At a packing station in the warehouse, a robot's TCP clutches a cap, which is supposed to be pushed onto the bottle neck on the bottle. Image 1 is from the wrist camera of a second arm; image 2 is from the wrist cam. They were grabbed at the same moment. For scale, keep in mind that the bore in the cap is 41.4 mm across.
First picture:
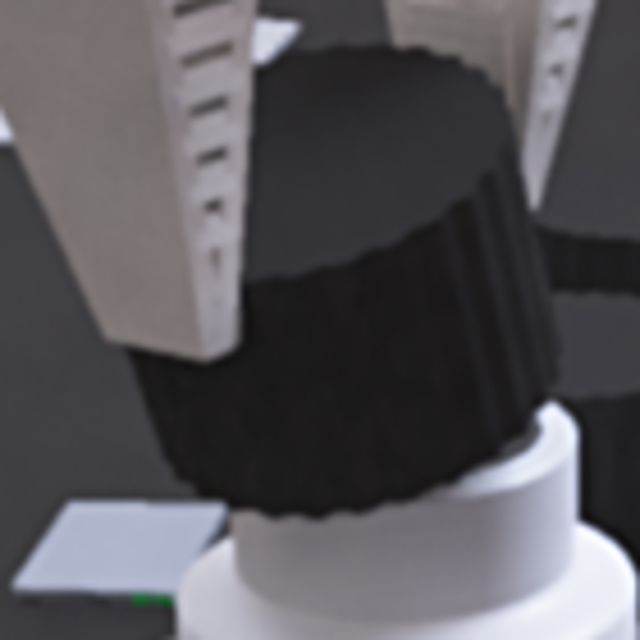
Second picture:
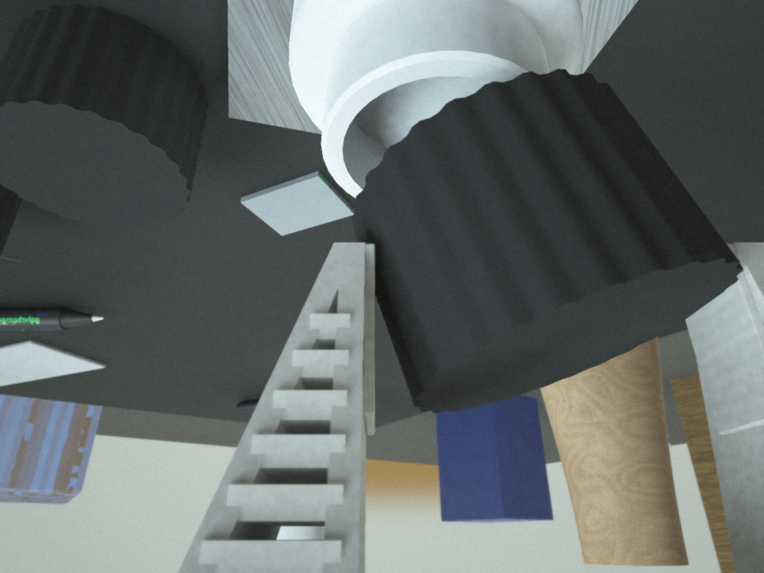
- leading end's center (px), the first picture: [358, 390]
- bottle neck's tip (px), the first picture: [399, 431]
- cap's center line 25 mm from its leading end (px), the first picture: [305, 196]
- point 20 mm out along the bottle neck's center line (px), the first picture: [392, 260]
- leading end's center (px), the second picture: [484, 188]
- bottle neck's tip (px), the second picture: [437, 154]
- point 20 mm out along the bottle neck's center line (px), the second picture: [444, 255]
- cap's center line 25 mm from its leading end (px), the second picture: [553, 321]
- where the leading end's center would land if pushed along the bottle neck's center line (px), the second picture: [480, 154]
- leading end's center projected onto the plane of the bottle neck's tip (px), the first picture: [361, 451]

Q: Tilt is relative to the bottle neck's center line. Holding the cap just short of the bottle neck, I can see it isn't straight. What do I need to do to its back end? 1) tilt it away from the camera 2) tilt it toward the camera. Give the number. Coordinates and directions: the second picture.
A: 2

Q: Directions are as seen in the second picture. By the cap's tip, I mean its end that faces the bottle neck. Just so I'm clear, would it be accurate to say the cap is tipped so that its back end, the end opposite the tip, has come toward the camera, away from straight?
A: No

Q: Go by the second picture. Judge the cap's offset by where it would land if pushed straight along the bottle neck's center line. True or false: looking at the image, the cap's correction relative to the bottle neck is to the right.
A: False

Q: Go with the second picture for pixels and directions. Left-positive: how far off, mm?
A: -7.2 mm

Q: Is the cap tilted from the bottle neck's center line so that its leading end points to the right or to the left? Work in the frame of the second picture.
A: left

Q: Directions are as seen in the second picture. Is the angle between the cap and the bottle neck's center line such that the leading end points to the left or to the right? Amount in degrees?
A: left, 17 degrees

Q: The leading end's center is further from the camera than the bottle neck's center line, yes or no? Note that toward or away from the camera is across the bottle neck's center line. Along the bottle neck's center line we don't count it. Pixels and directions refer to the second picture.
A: yes

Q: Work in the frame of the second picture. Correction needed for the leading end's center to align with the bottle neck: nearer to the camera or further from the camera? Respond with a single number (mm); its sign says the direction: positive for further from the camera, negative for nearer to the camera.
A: -1.5

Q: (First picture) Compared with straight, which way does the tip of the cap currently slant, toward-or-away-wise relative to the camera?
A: Away from the camera

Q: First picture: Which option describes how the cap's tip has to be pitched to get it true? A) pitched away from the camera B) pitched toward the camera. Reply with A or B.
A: B
